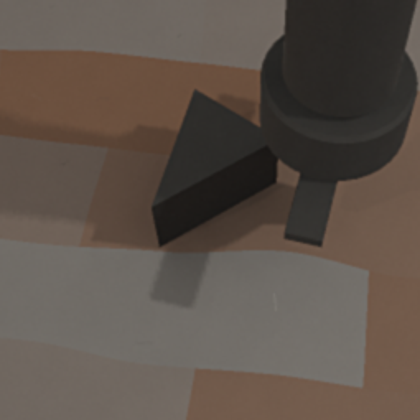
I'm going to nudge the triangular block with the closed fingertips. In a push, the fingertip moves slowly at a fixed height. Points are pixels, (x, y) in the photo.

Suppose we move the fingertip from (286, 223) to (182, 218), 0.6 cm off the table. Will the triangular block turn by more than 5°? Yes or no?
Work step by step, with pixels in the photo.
In the photo, it goes mostly left.
The center of mass is at (210, 166). Projected to the push's height, it's at (211, 180).
The push's line passes below the center of mass.
Pushing left, below the center of mass, turns it clockwise.
Answer: Yes
